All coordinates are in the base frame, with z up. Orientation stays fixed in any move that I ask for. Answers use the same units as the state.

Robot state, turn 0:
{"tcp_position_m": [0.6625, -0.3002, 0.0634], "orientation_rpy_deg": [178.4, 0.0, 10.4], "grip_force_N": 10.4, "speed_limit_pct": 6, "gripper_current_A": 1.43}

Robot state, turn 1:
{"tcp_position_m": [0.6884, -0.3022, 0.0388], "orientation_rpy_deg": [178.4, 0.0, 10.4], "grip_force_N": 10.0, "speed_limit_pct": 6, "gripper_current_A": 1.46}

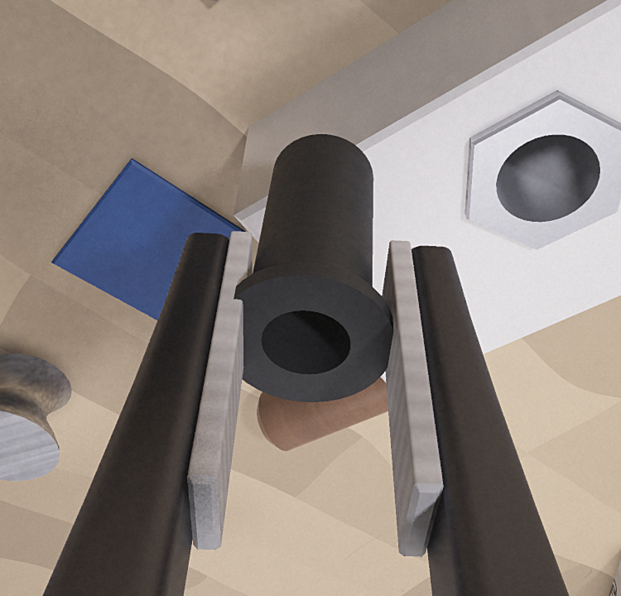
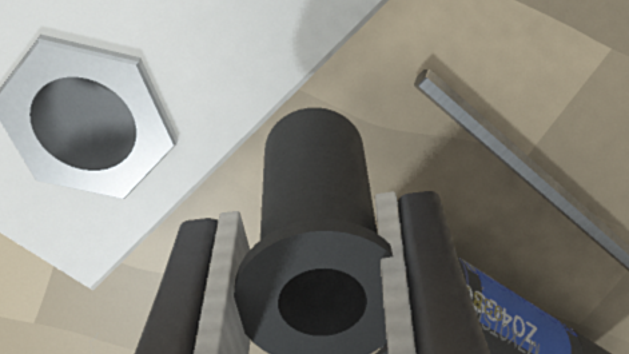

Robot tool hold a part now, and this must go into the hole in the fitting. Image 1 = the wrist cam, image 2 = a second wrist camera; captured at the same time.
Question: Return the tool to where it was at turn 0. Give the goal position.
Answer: [0.6625, -0.3002, 0.0634]
